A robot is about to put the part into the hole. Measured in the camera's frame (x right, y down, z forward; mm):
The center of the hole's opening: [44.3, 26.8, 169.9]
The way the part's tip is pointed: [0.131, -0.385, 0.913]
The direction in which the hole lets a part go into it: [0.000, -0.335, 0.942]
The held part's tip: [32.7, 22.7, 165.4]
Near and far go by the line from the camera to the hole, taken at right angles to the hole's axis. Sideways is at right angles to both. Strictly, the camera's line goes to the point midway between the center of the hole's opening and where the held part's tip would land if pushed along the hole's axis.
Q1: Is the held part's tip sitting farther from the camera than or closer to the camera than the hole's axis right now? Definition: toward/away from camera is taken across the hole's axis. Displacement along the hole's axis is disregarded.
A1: closer
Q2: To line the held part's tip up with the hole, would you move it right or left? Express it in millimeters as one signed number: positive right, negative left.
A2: 8.1
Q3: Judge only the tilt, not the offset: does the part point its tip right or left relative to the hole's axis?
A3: right
